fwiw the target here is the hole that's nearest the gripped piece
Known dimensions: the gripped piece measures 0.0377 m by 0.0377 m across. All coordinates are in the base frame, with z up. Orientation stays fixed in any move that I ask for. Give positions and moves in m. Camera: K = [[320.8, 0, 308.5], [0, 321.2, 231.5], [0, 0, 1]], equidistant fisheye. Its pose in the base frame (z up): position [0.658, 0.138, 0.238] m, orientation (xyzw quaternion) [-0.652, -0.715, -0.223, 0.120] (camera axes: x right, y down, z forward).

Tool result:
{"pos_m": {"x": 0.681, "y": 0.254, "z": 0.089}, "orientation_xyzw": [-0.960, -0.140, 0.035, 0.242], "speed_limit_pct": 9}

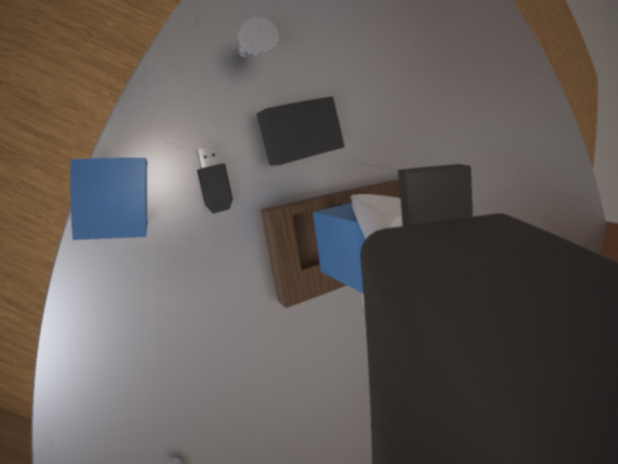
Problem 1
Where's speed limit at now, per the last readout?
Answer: 9%
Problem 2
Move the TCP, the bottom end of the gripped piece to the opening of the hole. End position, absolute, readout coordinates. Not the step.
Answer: {"x": 0.686, "y": 0.252, "z": 0.068}
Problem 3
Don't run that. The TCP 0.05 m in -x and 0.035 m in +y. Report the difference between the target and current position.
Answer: {"x": -0.050, "y": 0.035, "z": 0.000}
